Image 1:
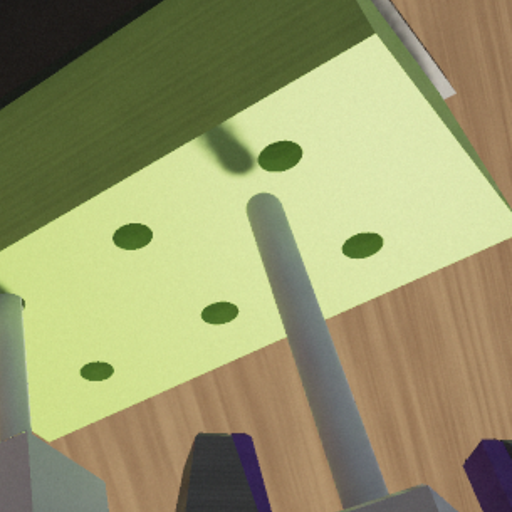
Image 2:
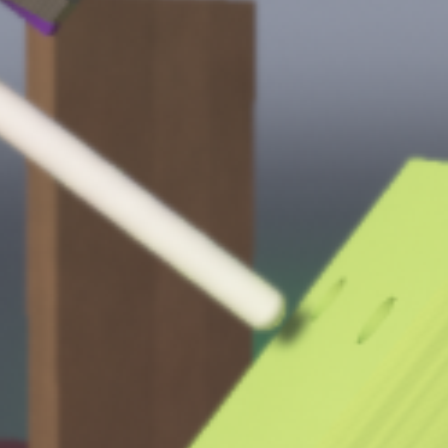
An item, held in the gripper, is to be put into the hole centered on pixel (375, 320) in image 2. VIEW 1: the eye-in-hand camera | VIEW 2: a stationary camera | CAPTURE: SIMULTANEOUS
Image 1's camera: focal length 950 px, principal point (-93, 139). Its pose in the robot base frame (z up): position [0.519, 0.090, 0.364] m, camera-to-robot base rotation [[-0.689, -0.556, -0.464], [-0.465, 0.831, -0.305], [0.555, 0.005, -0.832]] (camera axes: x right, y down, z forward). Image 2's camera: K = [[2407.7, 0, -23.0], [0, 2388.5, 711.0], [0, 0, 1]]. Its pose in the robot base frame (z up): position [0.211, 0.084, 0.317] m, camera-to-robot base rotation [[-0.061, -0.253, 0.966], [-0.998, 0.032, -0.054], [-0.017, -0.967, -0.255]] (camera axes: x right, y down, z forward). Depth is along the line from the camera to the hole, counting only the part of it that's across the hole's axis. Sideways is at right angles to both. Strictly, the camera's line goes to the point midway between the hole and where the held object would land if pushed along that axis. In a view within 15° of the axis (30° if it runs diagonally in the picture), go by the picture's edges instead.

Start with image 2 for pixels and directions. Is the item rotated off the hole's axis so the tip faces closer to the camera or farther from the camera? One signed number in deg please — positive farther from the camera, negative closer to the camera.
0
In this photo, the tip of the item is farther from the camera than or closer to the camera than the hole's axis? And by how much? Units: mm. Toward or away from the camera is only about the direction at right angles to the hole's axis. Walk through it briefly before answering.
Image 2: tip at (280, 320), hole at (375, 320)
Image 1: tip at (260, 197), hole at (362, 245)
Let g be the gap along the axis, d the offset away from image 2's camera, and s the offset downward in image 2
s ≈ 5.1 mm
In image 2 it looks 6.9 mm out along the axis: 0.97 g + 0.23 d = 6.9
In image 1 it looks -8.7 mm out along the axis: 0.79 g - 0.61 d + 0.1 s = -8.7
Solving: g = 2.7 mm, d = 18.6 mm
Answer: 18.6 mm farther
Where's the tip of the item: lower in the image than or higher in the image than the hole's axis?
lower
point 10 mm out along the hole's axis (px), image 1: (390, 309)
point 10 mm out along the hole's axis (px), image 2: (285, 250)
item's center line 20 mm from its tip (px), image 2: (111, 192)
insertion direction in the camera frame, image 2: [0.80, 0.56, 0.20]
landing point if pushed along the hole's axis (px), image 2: (303, 337)
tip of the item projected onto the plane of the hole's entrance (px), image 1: (254, 181)
